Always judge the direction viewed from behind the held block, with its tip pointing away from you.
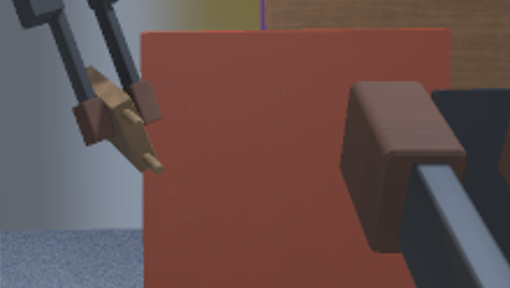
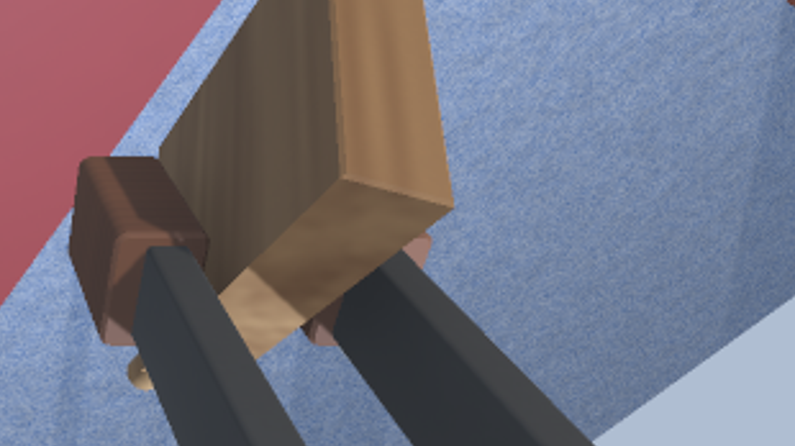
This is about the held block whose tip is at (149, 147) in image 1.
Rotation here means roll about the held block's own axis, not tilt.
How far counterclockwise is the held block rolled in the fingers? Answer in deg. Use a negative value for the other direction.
-14.6

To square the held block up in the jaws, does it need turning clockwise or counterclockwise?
counterclockwise
